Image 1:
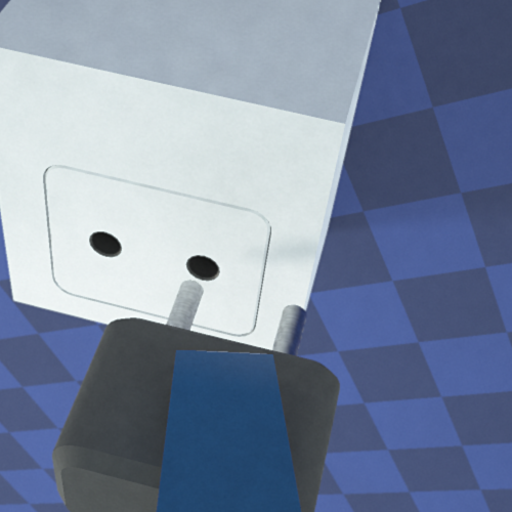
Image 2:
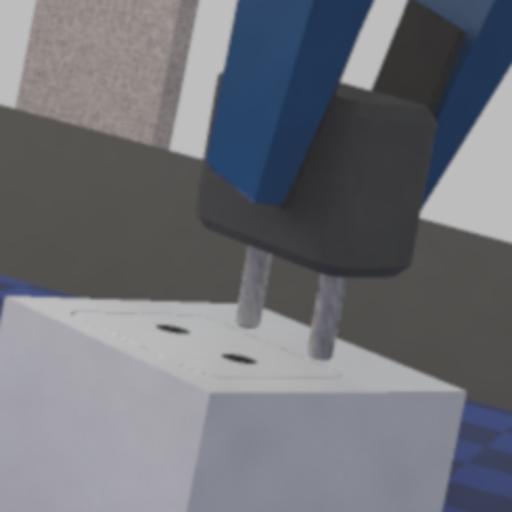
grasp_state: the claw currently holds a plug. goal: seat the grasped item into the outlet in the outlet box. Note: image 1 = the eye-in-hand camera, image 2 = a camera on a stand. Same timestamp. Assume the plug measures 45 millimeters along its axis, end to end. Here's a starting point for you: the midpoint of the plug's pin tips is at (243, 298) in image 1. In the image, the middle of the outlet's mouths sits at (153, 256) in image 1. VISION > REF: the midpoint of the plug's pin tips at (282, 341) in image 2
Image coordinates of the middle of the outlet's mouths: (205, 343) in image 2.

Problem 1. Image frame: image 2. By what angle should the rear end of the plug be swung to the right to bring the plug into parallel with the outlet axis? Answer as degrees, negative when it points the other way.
2
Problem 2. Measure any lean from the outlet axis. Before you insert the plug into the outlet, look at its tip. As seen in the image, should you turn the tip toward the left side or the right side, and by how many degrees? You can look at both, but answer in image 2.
The left side, 2 degrees
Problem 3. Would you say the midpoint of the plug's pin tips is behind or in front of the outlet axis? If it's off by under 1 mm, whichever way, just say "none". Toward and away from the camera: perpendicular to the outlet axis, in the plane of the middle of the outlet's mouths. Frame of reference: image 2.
in front
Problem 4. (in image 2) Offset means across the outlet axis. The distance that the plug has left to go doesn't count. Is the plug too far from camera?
No
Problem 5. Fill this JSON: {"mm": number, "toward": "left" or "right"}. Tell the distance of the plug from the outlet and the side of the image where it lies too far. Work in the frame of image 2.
{"mm": 13.1, "toward": "right"}
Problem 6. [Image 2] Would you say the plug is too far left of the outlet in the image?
No
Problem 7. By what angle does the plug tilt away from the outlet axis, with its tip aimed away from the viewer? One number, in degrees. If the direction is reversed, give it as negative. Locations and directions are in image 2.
2
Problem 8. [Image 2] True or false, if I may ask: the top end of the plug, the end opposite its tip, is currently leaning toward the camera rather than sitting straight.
True
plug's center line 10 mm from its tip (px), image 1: (230, 341)
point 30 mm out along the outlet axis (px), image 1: (99, 378)
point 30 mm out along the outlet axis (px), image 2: (238, 179)
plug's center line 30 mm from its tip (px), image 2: (312, 171)
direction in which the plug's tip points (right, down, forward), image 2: [-0.17, 0.98, 0.08]
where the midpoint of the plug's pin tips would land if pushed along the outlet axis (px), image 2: (276, 373)
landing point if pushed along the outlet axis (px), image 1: (250, 277)
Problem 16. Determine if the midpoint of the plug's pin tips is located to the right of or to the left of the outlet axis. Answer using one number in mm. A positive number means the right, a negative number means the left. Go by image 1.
18.1
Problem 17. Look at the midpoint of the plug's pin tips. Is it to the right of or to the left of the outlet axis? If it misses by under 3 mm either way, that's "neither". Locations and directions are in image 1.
right
